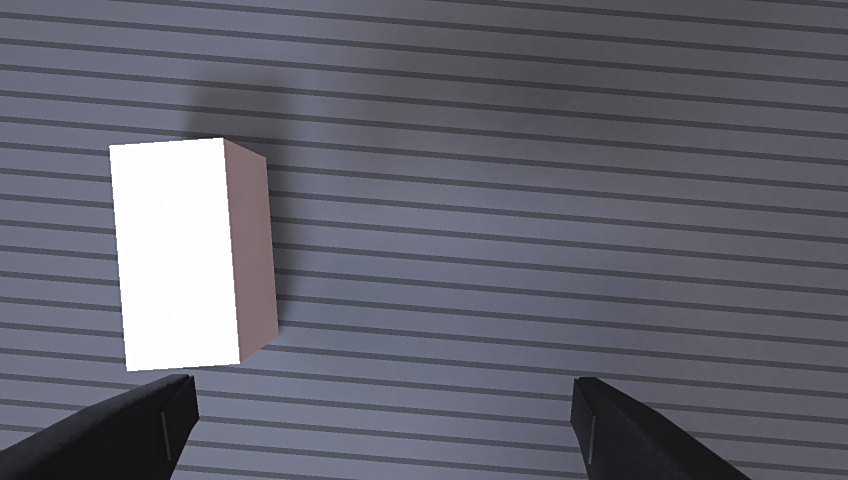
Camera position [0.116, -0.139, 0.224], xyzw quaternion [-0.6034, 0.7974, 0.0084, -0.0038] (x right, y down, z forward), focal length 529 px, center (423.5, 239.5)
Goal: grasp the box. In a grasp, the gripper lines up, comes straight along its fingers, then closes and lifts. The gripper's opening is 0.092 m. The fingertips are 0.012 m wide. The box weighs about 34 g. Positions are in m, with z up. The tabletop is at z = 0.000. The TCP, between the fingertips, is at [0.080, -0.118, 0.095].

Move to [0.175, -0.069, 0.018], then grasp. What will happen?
It's held firmly, and lifts cleanly.

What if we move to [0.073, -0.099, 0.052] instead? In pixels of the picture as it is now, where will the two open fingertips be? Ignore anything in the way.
[202, 390] and [483, 392]

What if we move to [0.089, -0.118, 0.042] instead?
[255, 321] and [522, 323]
